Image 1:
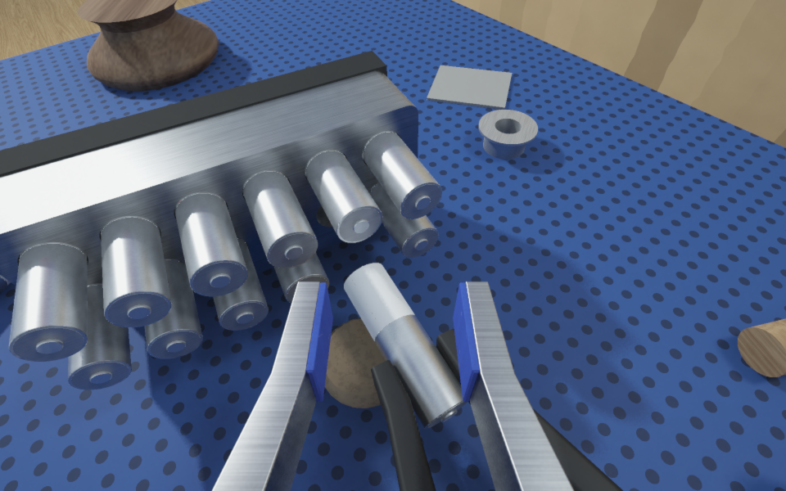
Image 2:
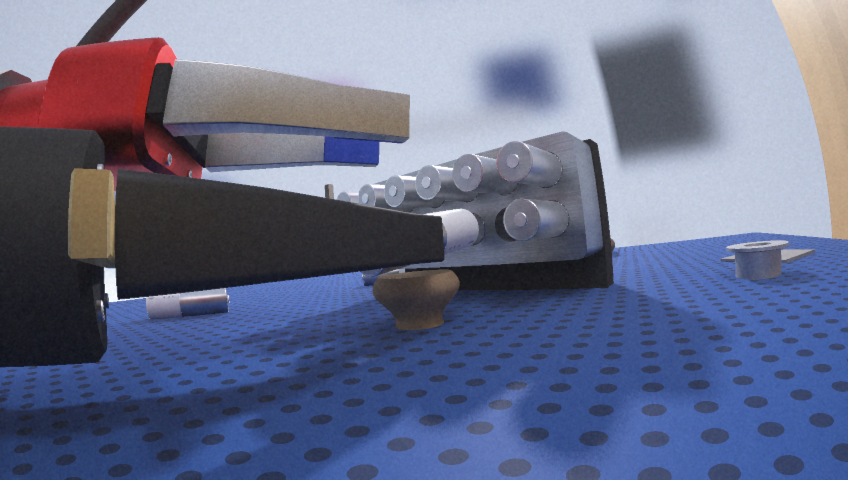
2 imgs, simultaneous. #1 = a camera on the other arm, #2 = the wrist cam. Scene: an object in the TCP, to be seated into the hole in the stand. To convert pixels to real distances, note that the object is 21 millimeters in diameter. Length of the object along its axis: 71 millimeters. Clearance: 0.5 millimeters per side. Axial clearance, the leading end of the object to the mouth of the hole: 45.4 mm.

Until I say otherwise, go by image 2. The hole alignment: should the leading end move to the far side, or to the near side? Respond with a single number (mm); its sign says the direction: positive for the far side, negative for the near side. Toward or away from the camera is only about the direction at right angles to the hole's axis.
-3.8
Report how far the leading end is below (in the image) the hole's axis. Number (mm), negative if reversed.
0.8
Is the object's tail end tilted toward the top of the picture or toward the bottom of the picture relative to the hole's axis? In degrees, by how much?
5° down
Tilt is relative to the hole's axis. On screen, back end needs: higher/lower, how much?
Higher, 5°
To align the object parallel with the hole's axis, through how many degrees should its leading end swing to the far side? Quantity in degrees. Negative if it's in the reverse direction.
-4
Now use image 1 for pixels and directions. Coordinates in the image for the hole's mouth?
[336, 211]
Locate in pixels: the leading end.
[363, 277]
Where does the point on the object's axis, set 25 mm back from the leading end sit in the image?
[390, 320]
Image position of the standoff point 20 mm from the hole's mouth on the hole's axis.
[350, 236]
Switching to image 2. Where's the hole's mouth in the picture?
[509, 224]
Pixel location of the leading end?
[462, 228]
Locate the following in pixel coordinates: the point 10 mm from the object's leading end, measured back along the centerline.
[451, 230]
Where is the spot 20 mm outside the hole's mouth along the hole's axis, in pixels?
[492, 225]
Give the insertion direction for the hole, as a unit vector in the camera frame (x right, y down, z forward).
[0.69, -0.05, 0.72]
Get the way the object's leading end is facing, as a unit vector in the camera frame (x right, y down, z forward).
[0.63, -0.14, 0.76]
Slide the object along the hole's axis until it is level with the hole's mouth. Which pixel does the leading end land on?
[504, 225]
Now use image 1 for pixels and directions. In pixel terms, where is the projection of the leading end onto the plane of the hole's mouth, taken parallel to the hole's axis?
[329, 214]
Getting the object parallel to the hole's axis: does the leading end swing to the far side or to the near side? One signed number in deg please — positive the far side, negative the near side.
6
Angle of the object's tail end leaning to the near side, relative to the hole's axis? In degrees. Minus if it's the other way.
-6
